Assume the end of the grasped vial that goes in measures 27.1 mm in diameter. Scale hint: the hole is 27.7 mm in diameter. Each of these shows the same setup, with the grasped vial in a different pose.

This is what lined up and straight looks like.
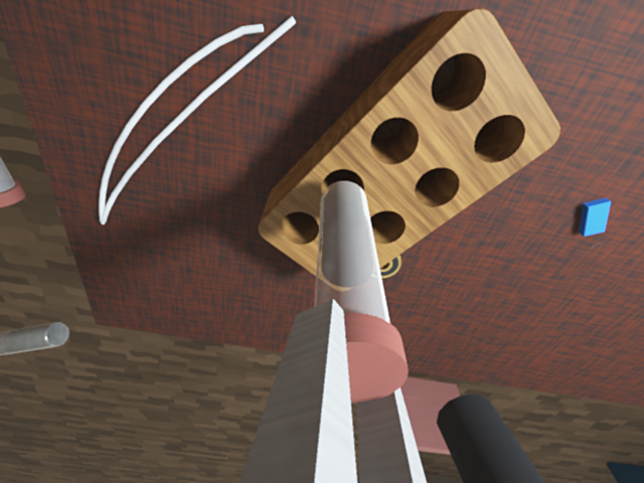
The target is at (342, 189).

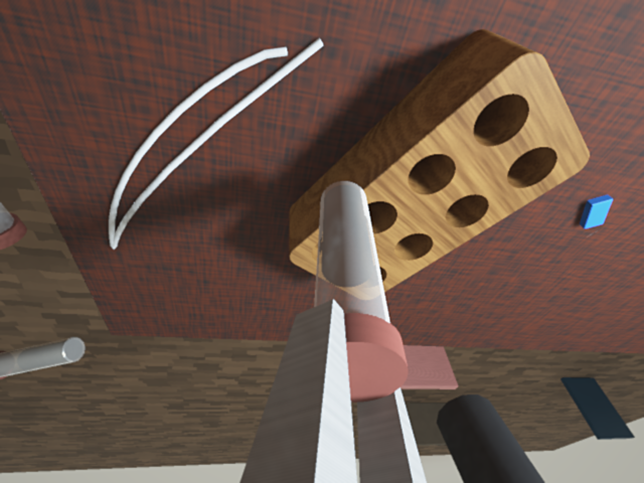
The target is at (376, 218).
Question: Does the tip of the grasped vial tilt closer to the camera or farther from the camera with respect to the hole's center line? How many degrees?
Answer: Farther, 9.9°

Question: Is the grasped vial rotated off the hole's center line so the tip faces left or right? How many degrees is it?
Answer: Right, 3.1°

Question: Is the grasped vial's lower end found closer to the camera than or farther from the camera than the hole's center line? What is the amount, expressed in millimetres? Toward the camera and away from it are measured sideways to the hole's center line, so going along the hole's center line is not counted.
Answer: Closer, 22.4 mm

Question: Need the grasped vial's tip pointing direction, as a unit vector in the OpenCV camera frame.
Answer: [0.03, -0.58, 0.81]

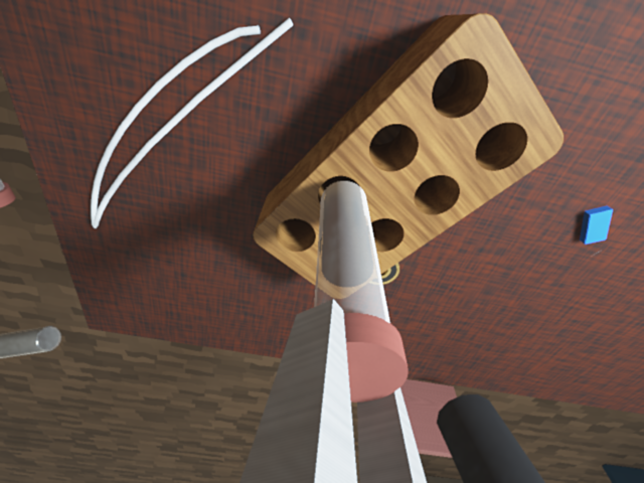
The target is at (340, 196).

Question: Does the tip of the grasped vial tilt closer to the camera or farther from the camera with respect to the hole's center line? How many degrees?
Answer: 0.0°

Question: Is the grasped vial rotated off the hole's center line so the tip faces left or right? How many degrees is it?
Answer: 0.0°

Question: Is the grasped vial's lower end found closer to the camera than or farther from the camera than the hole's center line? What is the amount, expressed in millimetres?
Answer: Closer, 1.1 mm

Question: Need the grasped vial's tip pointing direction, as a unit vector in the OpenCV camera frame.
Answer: [0.03, -0.58, 0.81]

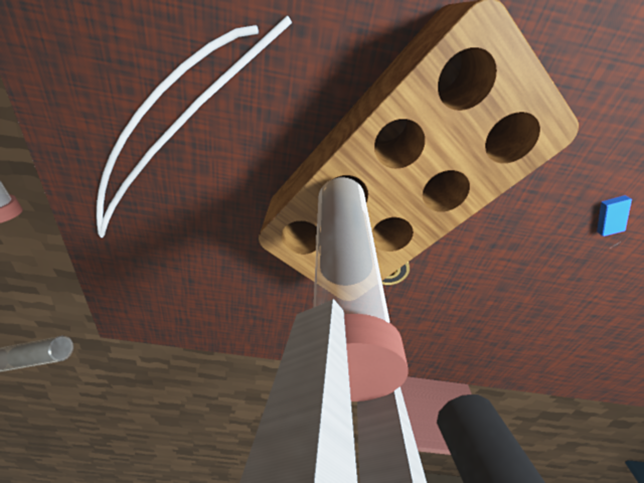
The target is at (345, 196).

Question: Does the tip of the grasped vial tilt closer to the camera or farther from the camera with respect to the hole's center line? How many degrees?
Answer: Closer, 1.3°

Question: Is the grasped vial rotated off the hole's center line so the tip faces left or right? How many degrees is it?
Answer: Left, 0.6°

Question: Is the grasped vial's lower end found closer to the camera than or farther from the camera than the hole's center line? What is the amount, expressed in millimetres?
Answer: Closer, 1.3 mm

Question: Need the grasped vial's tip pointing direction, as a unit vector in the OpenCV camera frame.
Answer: [0.01, -0.60, 0.80]

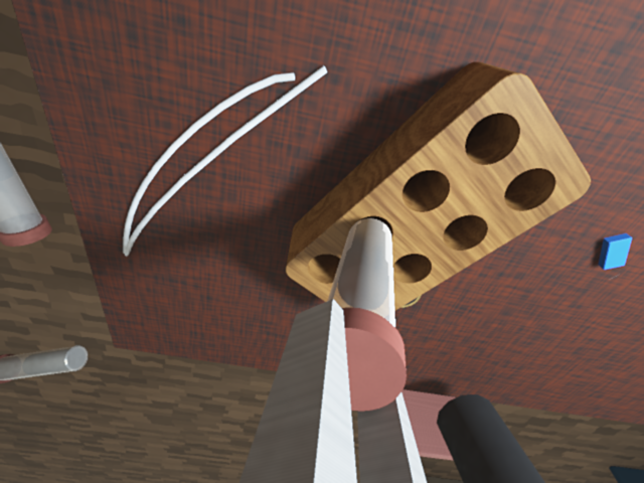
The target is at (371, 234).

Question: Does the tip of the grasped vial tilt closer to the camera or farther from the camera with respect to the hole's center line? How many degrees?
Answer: Farther, 14.9°

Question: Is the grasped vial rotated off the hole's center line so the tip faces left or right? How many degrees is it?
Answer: Right, 6.1°

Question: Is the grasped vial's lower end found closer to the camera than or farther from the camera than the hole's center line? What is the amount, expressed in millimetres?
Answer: Closer, 1.1 mm

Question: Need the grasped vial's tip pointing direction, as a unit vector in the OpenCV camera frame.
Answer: [0.19, -0.37, 0.91]

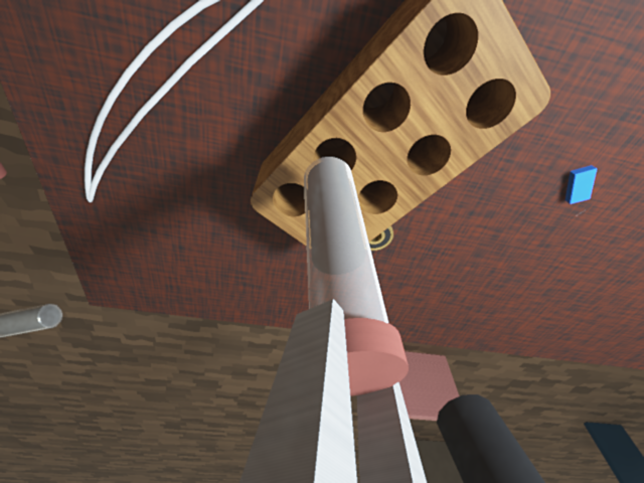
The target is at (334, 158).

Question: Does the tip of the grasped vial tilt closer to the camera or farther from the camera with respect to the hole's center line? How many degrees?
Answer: Closer, 5.2°

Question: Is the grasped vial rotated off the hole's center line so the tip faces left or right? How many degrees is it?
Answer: Left, 2.6°

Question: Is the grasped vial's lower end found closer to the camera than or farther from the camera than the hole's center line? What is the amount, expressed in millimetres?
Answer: Closer, 1.5 mm

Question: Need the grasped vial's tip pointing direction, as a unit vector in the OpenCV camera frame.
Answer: [-0.06, -0.69, 0.72]

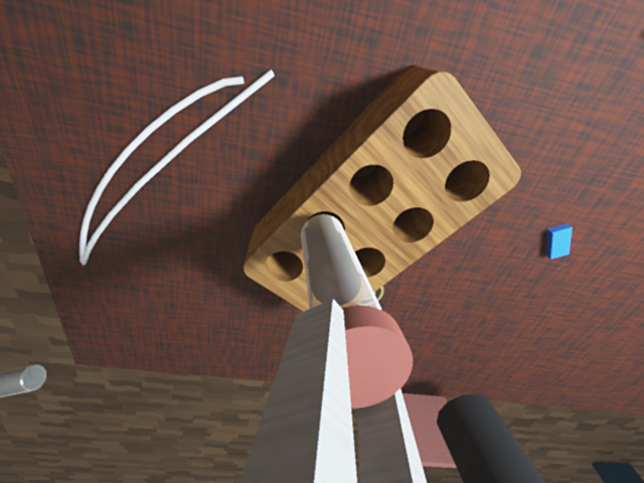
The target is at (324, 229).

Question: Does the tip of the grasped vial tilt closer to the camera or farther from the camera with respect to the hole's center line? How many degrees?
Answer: Farther, 9.8°

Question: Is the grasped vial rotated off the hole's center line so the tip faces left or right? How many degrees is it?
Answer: Left, 4.6°

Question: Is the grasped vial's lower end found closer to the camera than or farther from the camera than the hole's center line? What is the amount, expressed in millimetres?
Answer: Closer, 3.2 mm

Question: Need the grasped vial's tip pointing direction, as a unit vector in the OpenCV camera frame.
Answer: [-0.10, -0.39, 0.92]

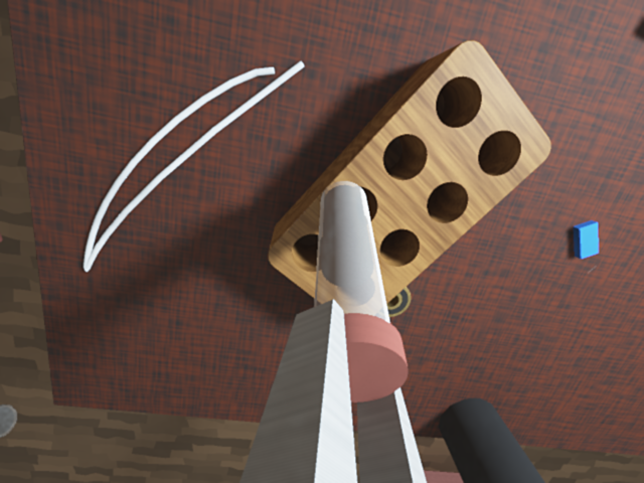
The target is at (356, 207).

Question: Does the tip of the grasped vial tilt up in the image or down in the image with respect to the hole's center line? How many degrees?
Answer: Up, 14.8°

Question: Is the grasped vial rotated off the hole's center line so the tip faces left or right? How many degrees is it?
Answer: Right, 5.4°

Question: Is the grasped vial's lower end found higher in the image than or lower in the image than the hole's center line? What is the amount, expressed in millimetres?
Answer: Higher, 6.9 mm

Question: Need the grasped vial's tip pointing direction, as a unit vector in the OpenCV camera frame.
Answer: [0.03, -0.58, 0.81]
